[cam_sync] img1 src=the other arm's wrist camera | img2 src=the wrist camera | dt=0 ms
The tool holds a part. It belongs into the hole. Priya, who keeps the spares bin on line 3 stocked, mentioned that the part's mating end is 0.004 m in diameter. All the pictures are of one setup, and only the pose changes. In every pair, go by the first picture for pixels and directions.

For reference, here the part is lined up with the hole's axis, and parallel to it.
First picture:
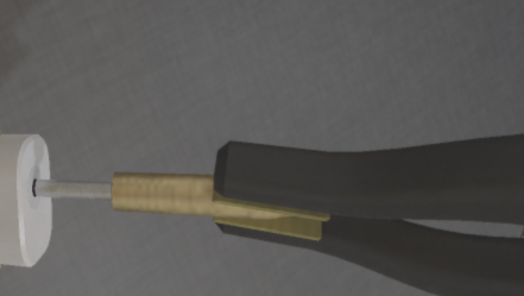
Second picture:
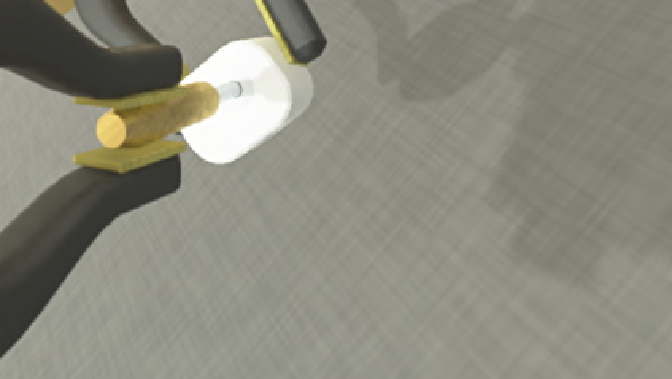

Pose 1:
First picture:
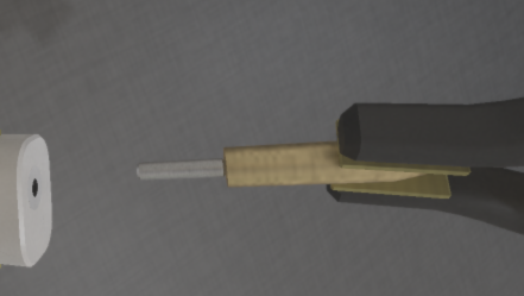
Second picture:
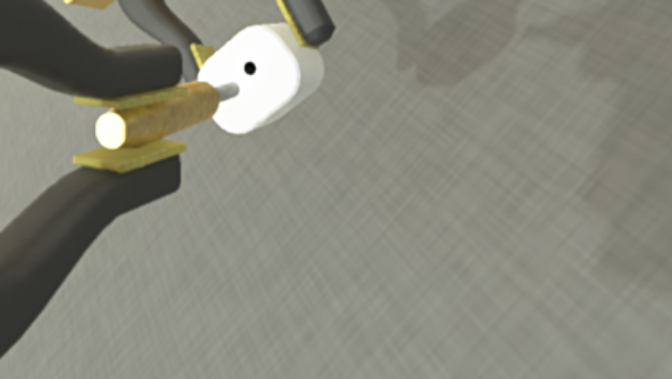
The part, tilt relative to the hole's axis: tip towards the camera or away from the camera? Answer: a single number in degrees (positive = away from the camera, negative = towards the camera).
-2

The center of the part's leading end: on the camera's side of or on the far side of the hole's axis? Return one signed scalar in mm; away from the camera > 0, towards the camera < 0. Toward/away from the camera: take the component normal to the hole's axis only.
5
